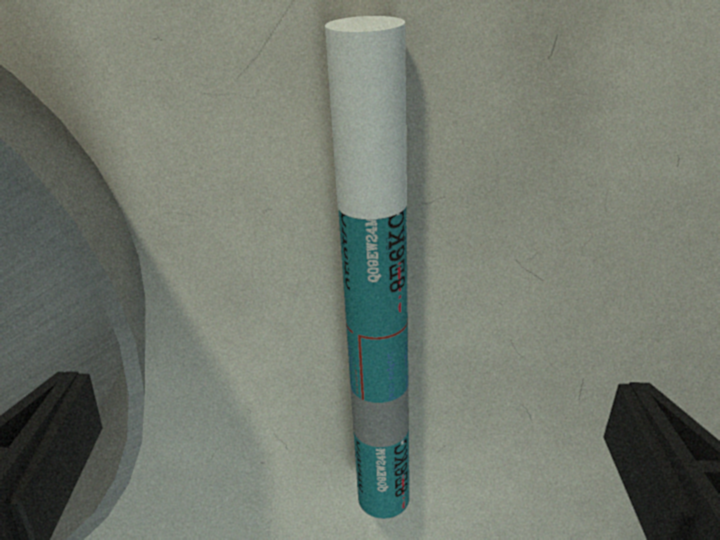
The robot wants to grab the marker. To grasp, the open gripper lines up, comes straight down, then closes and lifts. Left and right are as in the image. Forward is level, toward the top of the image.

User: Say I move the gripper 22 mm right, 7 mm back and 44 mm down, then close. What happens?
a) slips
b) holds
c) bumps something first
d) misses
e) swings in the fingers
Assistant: b
